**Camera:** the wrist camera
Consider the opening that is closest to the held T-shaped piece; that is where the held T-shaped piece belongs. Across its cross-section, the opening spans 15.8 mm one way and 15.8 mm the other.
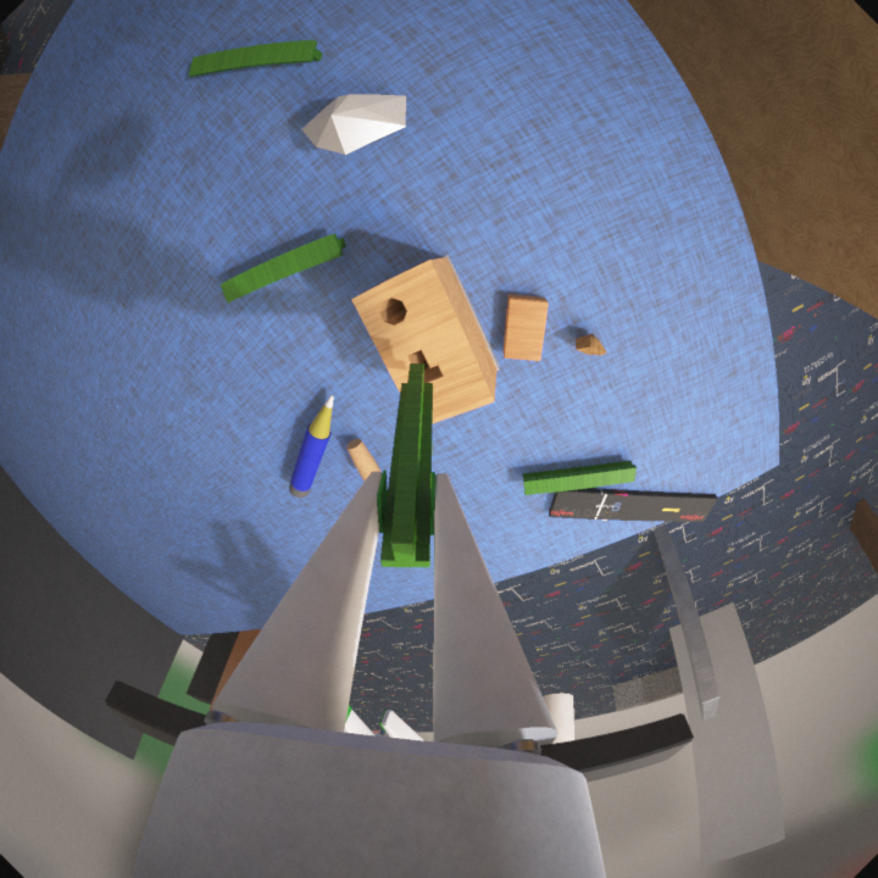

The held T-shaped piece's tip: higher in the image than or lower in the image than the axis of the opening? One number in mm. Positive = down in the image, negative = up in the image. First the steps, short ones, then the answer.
Tip at x=417, y=376, opening at x=420, y=367
Gap along the axis ≈ 15.2 mm
Pushed straight in, it lands at x=424, y=366
Its miss has a component of 1.6 px up in the image
Scale that way ≈ 2.01 px/mm
Offset = 1.6 / 2.01 = 0.8 mm
Answer: -0.8

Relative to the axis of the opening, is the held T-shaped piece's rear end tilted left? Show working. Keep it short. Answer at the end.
Tip at x=417, y=376
50 mm back along its center line: x=410, y=460
If it were straight, that would be at x=383, y=429
The difference has a component of 23.5 px right
At about 2.99 px/mm, that's 23.5 / 2.99 = 7.9 mm
Its rear end leans asin(7.9 / 50) = 9° that way, so its tip points left
Answer: No

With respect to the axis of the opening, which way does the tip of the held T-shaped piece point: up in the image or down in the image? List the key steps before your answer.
Tip at x=417, y=376
50 mm back along its center line: x=410, y=460
If it were straight, that would be at x=383, y=429
The difference has a component of 32.7 px down in the image
At about 2.69 px/mm, that's 32.7 / 2.69 = 12.2 mm
Its rear end leans asin(12.2 / 50) = 14° that way, so its tip points up in the image
Answer: Up

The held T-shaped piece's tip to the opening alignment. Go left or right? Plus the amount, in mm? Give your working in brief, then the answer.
Tip at x=417, y=376, opening at x=420, y=367
Gap along the axis ≈ 15.2 mm
Pushed straight in, it lands at x=424, y=366
Its miss has a component of 3.1 px right
Scale that way ≈ 2.08 px/mm
Offset = 3.1 / 2.08 = 1.5 mm
Answer: 1.5 mm left

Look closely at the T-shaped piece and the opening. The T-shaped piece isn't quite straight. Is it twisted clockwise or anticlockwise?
clockwise

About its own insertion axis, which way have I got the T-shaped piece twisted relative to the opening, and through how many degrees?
Clockwise, through 26 degrees.
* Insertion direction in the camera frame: [0.16, -0.48, 0.86]
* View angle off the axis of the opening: 22 degrees
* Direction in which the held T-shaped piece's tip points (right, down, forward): [0.00, -0.68, 0.73]
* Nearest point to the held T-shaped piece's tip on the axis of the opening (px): x=413, y=378
